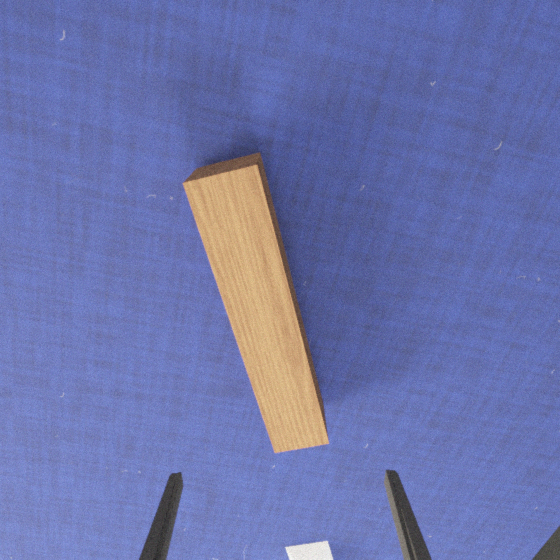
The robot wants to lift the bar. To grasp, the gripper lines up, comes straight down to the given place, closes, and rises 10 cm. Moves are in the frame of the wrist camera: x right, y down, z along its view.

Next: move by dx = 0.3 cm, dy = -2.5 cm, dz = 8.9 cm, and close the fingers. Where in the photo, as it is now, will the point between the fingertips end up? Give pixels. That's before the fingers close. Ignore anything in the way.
(287, 350)

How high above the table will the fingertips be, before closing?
1.5 cm

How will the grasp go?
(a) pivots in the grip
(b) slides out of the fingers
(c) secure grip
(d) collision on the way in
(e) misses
c

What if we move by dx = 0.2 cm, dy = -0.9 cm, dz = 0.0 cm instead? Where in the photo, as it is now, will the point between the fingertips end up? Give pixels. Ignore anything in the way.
(290, 448)
